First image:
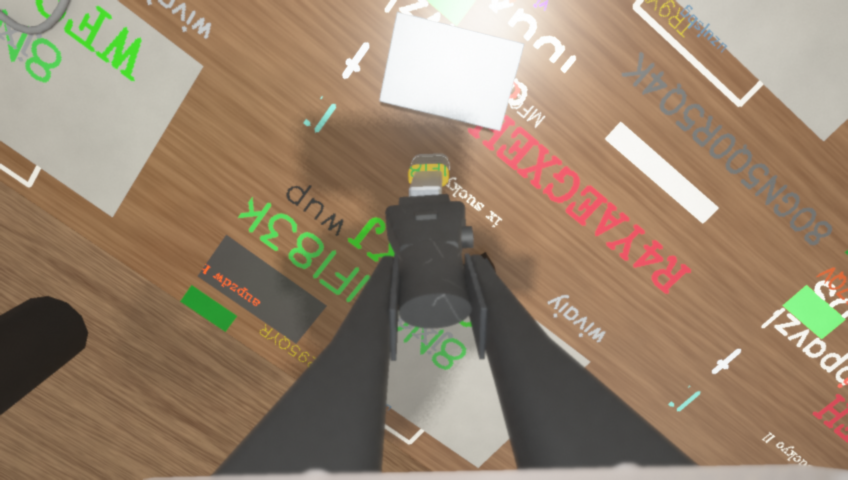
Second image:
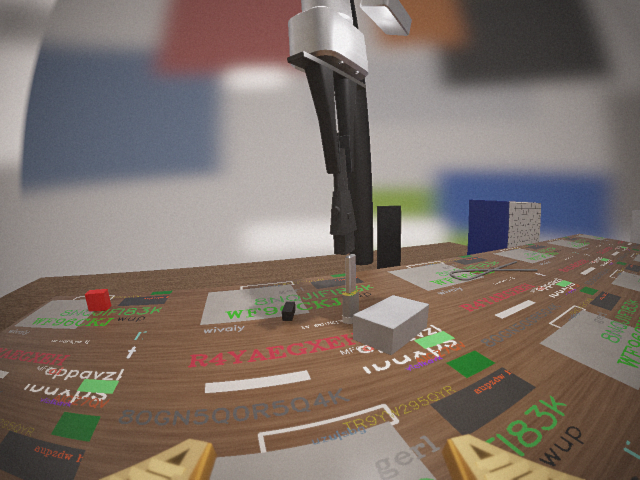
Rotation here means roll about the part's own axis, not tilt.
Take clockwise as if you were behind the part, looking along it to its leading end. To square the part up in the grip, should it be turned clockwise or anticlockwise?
Clockwise
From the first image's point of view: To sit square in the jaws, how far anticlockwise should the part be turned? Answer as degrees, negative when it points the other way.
-4
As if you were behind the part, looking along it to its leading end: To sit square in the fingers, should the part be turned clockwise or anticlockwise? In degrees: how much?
Clockwise, 4°
